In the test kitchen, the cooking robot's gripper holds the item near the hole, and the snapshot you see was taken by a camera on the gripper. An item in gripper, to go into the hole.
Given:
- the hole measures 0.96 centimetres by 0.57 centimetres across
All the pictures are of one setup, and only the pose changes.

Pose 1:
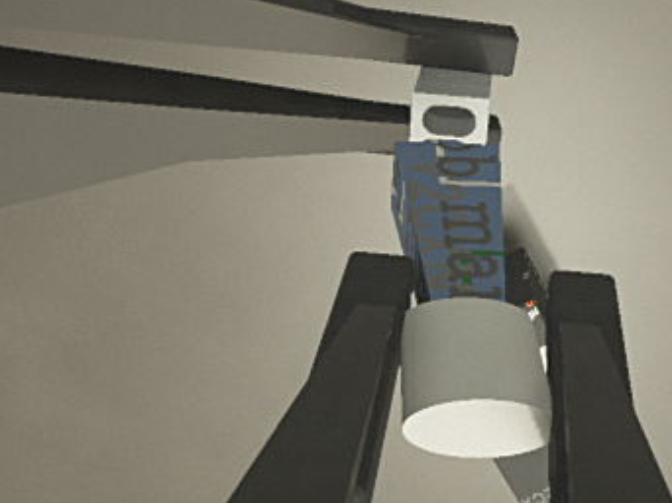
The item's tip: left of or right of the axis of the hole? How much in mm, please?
Left, 0.2 mm

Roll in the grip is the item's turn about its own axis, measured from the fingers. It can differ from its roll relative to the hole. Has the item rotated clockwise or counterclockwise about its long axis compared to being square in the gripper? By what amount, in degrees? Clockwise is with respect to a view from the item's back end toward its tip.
0°

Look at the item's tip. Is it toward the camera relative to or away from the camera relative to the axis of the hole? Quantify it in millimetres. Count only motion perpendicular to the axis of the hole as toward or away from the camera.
Away, 0.1 mm
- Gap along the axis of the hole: 13.6 mm

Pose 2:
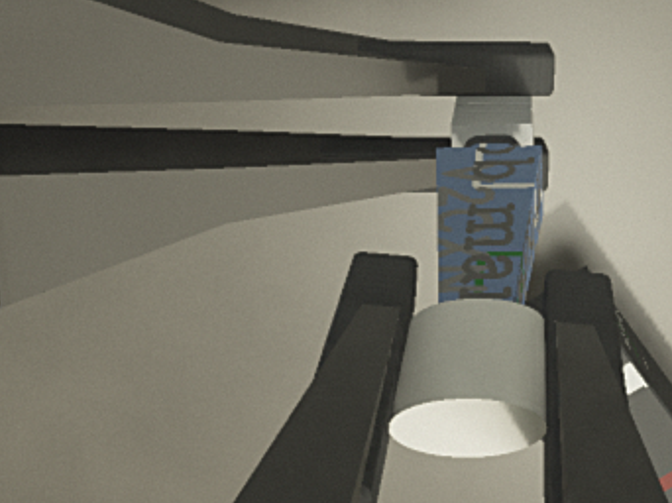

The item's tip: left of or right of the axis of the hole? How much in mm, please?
Right, 0.1 mm

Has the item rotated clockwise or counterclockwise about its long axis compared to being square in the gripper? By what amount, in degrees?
Counterclockwise, 7°

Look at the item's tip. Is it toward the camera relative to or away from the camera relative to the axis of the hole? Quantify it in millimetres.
0.0 mm
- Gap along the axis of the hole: 2.8 mm

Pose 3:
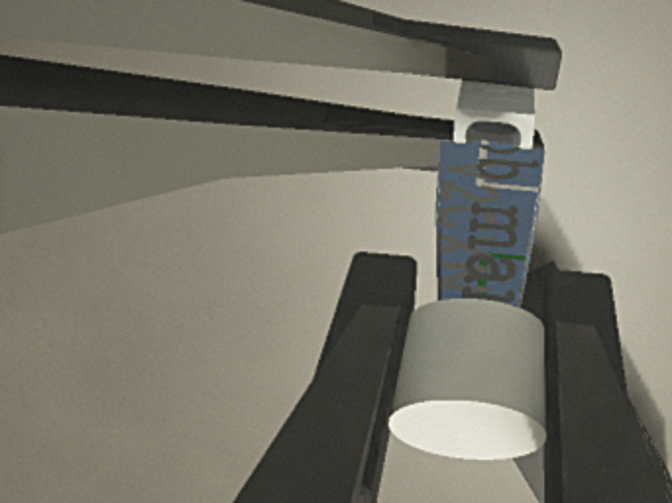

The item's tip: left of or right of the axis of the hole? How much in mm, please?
0.0 mm

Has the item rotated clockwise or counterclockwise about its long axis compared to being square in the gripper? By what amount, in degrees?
0°

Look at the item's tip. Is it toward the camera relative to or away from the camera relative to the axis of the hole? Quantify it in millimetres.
0.0 mm
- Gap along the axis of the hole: 7.6 mm

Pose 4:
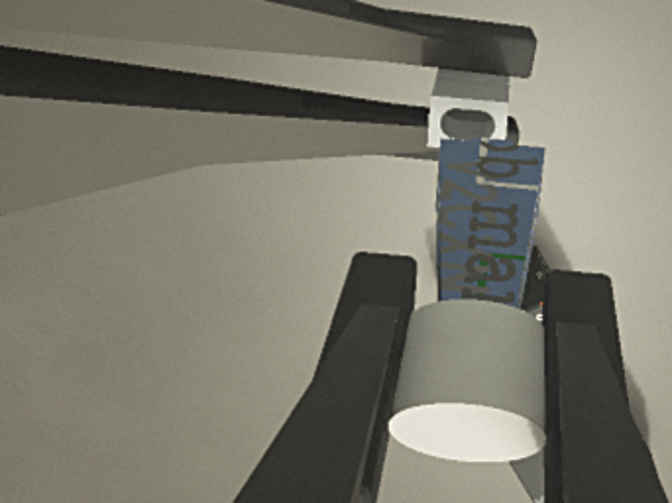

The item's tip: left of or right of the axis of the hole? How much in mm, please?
Right, 4.5 mm

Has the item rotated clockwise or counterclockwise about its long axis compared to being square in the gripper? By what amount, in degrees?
0°
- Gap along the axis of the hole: 10.8 mm
